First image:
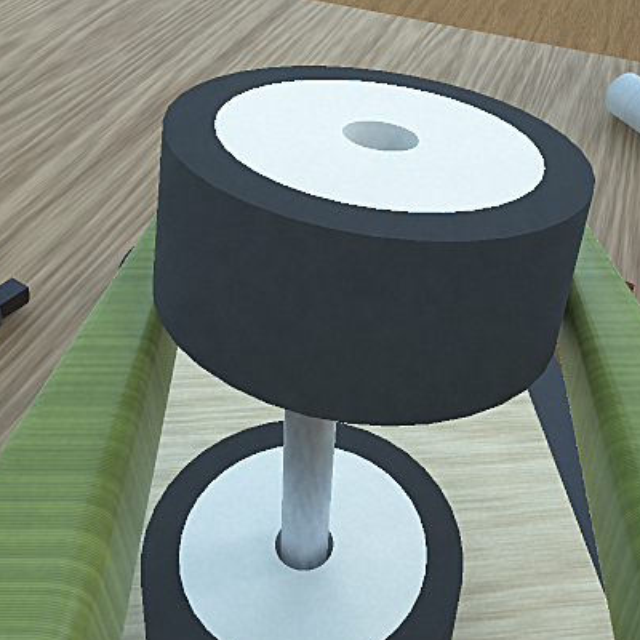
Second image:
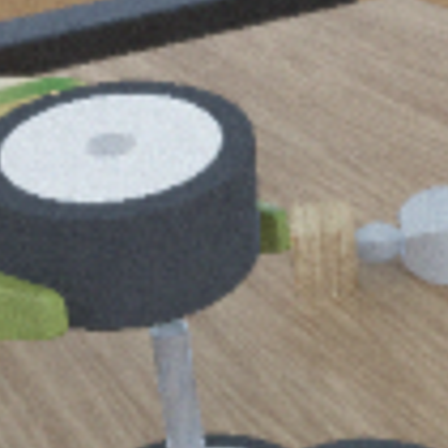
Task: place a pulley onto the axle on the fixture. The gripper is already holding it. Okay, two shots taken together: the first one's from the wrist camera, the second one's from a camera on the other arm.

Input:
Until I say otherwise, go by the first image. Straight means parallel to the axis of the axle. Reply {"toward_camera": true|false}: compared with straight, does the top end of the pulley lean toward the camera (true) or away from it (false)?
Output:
{"toward_camera": false}

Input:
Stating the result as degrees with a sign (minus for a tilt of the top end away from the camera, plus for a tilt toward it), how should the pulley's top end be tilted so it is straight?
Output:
+8.6°

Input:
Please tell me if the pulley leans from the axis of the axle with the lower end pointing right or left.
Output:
left

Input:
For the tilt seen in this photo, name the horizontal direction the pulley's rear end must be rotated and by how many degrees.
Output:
Left, 4.0°

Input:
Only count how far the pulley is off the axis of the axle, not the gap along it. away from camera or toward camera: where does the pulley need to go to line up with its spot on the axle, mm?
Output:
away from camera, 3 mm

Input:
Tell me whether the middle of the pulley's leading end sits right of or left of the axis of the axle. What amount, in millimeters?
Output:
right, 5 mm

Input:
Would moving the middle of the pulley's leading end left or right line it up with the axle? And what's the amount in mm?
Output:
left, 5 mm
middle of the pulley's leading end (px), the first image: (356, 294)
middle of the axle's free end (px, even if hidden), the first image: (313, 361)
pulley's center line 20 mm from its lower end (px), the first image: (379, 146)
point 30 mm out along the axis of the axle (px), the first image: (322, 173)
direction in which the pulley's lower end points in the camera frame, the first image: [-0.14, 0.93, 0.35]
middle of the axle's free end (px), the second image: (167, 323)
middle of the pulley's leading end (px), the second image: (124, 254)
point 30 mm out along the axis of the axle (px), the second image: (144, 165)
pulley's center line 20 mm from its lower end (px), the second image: (111, 152)
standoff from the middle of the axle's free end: 15 mm
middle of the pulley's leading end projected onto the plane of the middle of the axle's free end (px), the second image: (136, 328)
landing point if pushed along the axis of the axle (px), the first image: (349, 380)

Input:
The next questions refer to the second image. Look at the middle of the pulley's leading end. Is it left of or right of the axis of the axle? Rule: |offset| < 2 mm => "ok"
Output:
left

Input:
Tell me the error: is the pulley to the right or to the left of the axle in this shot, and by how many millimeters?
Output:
To the left, 6 millimeters
